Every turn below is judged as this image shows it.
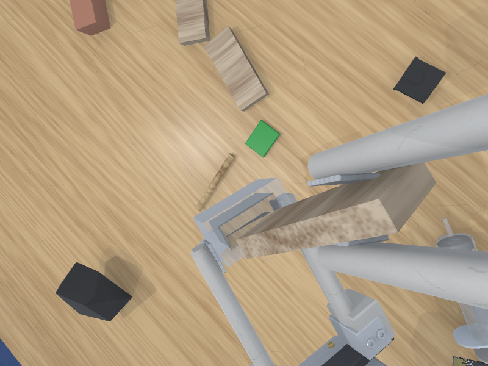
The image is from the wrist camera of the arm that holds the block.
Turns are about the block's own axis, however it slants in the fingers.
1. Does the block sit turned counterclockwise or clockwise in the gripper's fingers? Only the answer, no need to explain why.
counterclockwise
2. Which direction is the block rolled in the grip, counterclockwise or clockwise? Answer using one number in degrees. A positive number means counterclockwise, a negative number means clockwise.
24.1
